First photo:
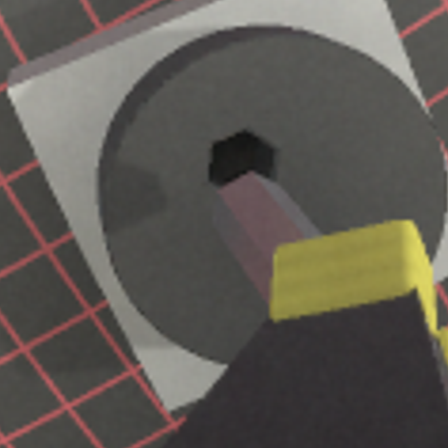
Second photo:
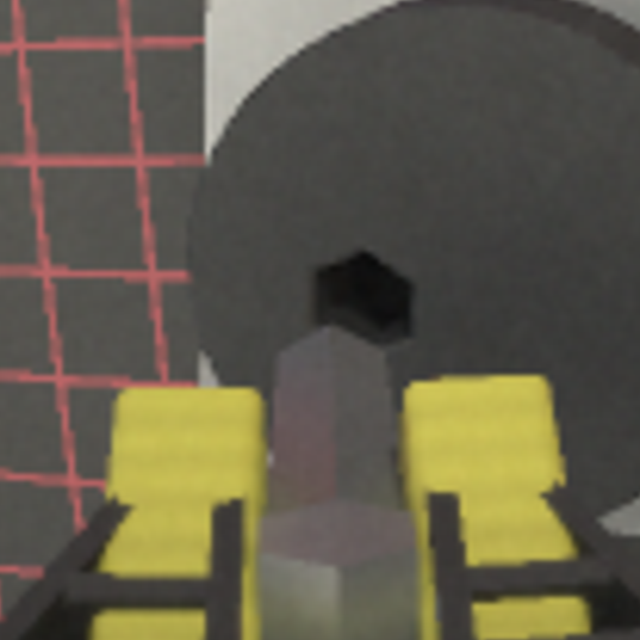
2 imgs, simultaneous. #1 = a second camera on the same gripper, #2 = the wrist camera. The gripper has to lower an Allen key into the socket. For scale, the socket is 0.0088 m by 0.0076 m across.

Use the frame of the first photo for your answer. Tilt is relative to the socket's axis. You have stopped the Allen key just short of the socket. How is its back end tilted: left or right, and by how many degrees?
Right, 10°
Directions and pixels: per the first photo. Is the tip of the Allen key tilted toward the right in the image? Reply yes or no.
no
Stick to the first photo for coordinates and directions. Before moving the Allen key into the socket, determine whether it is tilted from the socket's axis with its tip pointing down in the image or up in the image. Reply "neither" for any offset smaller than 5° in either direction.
up
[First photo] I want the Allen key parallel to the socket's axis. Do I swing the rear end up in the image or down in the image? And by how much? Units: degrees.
up, 15°
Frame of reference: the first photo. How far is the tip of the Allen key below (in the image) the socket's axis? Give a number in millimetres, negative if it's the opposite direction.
1.7
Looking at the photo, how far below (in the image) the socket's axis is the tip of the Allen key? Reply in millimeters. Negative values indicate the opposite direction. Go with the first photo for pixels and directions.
1.7
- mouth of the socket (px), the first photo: (242, 166)
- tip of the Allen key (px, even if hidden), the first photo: (244, 202)
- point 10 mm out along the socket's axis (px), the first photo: (260, 187)
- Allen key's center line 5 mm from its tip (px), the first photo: (262, 226)
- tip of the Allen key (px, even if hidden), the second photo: (331, 378)
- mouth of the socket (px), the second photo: (360, 306)
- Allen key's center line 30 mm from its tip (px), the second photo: (337, 548)
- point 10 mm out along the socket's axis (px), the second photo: (318, 349)
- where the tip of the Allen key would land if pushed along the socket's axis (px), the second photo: (371, 335)
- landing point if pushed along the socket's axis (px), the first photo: (228, 180)
